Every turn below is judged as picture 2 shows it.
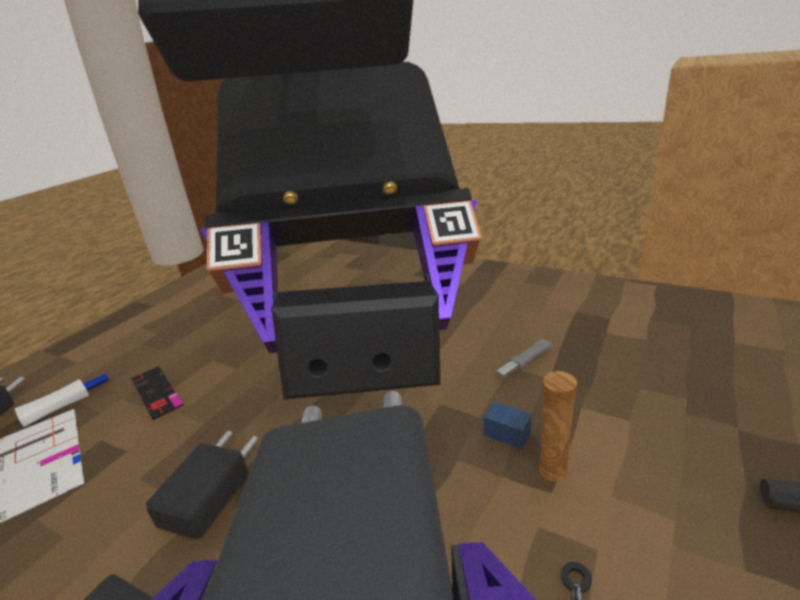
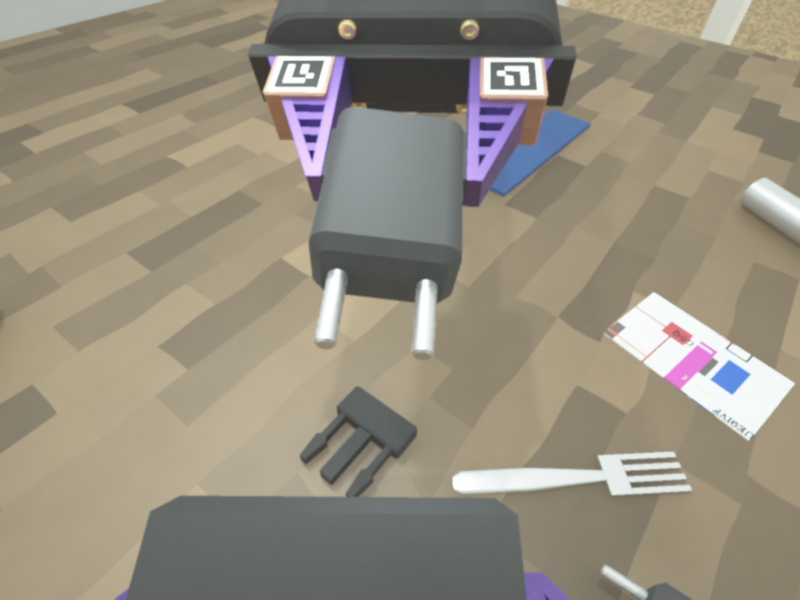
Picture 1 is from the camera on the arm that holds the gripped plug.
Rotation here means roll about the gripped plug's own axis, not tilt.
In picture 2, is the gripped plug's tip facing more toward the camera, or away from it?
Toward

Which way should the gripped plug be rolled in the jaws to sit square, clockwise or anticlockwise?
Anticlockwise

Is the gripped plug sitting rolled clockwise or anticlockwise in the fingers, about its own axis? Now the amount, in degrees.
Clockwise, 8 deg
